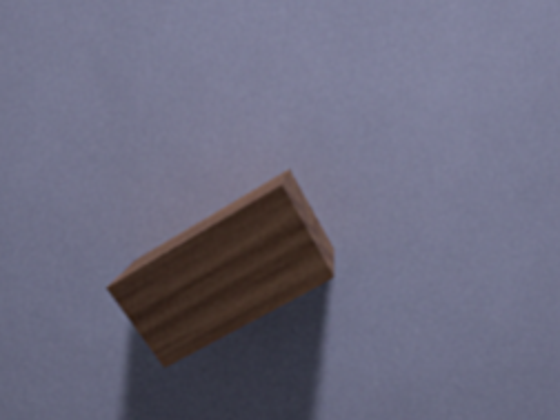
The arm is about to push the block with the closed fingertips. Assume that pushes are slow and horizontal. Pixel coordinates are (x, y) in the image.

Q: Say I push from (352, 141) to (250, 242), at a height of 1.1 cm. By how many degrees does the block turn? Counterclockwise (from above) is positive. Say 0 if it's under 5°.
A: 0
